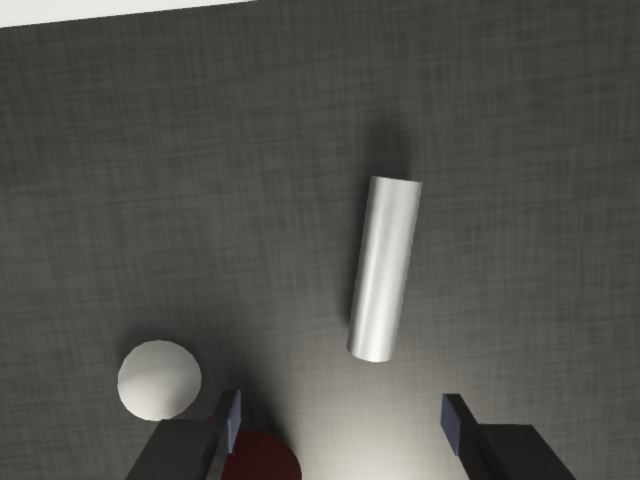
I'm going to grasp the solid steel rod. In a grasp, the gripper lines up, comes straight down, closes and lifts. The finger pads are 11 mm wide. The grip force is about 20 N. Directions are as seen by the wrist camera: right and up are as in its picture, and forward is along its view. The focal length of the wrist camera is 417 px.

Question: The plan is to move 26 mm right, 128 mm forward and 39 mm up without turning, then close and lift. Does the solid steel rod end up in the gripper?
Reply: Yes.

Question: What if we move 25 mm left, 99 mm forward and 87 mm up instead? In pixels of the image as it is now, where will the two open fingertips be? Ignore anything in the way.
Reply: [230, 182] and [347, 185]

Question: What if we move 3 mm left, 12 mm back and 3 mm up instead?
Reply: [224, 410] and [444, 413]
